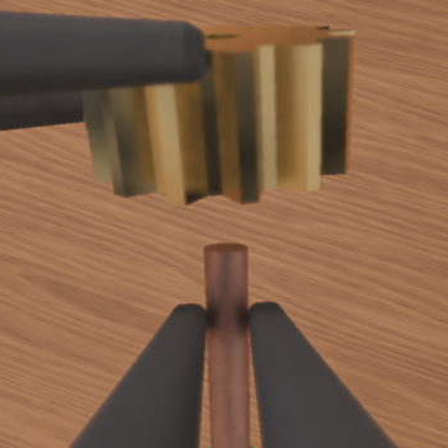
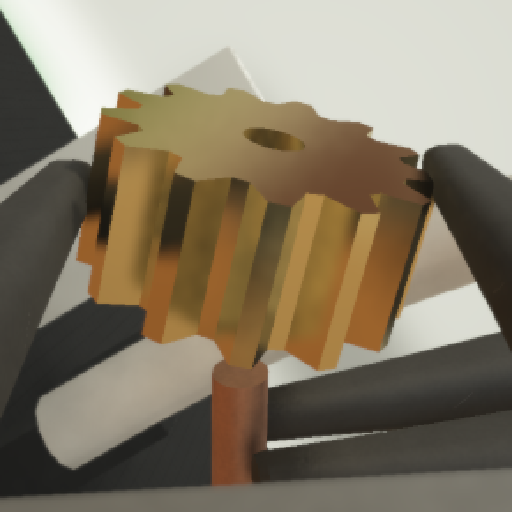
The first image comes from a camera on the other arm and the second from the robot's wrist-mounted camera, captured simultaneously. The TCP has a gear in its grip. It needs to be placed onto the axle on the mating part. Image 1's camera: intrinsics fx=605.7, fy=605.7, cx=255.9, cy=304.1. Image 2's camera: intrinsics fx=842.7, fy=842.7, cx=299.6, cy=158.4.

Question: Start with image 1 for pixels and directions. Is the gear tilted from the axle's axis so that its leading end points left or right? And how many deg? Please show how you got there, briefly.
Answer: Leading end at (223,162)
20 mm back along its center line: (215,45)
If it were straight, that would be at (220,45)
The difference has a component of 4.7 px left
At about 5.82 px/mm, that's 4.7 / 5.82 = 0.8 mm
Its rear end leans asin(0.8 / 20) = 2° that way, so its leading end points right
=> right, 2°
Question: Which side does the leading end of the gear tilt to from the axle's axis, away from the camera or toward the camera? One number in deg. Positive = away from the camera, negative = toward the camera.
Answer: +11
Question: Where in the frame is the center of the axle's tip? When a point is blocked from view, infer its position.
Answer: (225,247)
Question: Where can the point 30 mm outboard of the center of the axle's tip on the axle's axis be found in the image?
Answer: (221,82)
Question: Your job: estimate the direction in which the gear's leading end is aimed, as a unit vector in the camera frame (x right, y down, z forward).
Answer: [0.04, 0.87, 0.48]
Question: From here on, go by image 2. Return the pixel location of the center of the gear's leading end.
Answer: (241,276)
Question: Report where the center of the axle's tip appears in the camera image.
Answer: (240,371)
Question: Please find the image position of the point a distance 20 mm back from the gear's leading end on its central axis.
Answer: (271,148)
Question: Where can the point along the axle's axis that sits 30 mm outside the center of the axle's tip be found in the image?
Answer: (243,186)
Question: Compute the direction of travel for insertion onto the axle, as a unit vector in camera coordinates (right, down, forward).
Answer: [-0.04, 0.94, 0.33]
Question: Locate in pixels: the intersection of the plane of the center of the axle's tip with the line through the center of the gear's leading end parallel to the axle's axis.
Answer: (240,371)
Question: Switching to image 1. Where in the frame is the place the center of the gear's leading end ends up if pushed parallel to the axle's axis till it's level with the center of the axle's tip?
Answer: (225,247)
